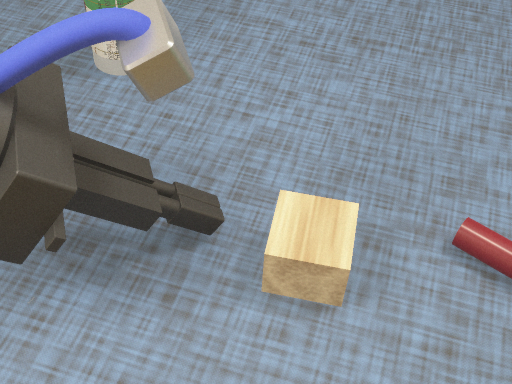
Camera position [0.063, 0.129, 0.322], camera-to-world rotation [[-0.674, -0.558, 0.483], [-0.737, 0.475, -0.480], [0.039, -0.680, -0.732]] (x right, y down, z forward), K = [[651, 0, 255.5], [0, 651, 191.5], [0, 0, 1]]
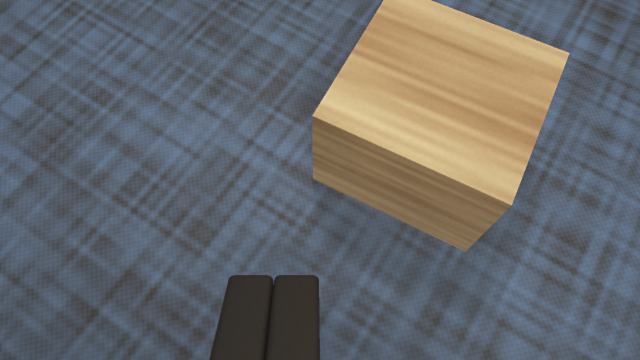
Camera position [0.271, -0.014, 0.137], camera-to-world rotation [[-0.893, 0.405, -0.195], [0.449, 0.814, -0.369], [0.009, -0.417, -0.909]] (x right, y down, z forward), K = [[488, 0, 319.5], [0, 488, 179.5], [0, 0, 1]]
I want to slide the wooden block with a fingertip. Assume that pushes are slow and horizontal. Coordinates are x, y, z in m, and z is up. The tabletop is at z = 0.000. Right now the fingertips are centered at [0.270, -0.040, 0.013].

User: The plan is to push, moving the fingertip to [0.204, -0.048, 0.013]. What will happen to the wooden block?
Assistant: It slides, and turns counterclockwise by about 35° (seen from above).

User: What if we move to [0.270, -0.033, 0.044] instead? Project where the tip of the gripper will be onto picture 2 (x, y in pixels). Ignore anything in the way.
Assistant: [278, 302]

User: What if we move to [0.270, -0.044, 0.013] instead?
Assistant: [269, 286]
